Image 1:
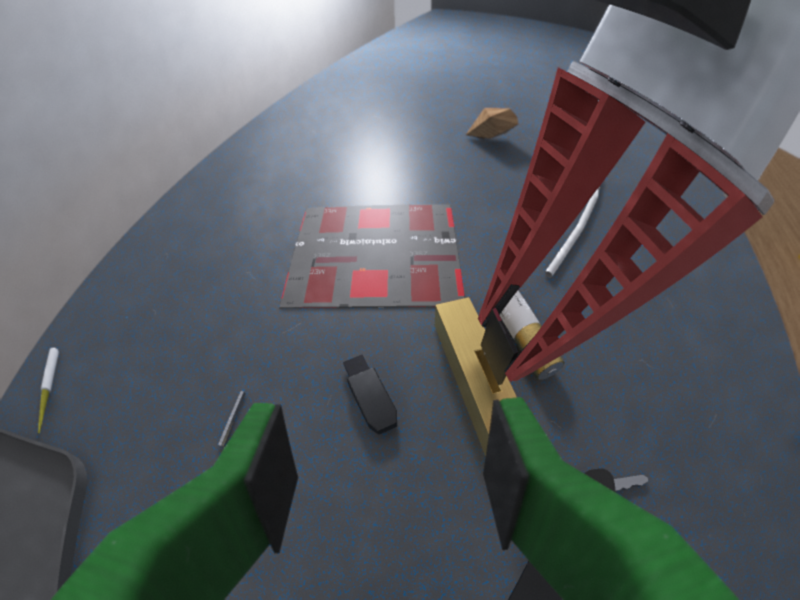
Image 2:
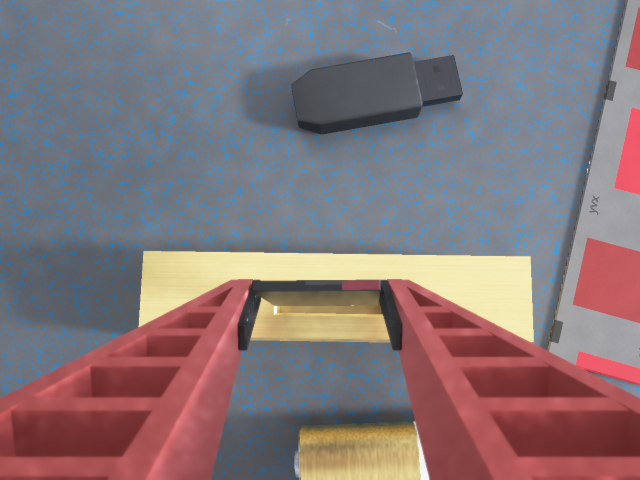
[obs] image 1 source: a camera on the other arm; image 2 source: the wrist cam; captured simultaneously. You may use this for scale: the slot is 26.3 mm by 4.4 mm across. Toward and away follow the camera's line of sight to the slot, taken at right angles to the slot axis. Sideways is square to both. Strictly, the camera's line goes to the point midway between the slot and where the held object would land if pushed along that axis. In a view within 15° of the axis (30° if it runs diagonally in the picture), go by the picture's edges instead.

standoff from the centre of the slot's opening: 7.4 mm
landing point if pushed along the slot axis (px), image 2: x=326, y=304

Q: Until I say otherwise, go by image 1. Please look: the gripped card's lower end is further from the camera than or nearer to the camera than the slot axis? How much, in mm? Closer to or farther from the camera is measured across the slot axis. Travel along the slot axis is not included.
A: nearer, 0.8 mm

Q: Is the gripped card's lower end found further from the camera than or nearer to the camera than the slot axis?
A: nearer
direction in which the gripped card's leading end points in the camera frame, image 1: [0.01, 0.60, 0.80]
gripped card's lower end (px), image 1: x=491, y=364
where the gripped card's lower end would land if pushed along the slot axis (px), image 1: x=488, y=371
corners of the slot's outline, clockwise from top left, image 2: x=276, y=294, x=384, y=296, x=384, y=314, x=276, y=312
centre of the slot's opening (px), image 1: x=487, y=370
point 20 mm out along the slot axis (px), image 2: x=330, y=296
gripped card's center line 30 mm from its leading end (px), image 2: x=316, y=286

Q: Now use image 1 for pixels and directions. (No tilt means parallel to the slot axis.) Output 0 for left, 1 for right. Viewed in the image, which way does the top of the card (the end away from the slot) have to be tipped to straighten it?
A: 0
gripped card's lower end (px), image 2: x=326, y=301
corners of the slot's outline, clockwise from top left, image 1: x=474, y=350, x=482, y=348, x=501, y=390, x=493, y=392
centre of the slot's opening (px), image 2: x=330, y=304

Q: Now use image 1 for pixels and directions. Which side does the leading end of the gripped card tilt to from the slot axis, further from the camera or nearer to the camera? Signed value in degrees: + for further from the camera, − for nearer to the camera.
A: 2

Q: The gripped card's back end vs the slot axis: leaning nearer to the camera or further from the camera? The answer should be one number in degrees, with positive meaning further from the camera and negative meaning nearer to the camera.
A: -2

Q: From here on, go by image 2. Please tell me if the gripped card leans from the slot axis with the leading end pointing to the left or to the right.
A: right

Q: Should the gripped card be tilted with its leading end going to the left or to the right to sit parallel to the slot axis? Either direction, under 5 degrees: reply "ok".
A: ok
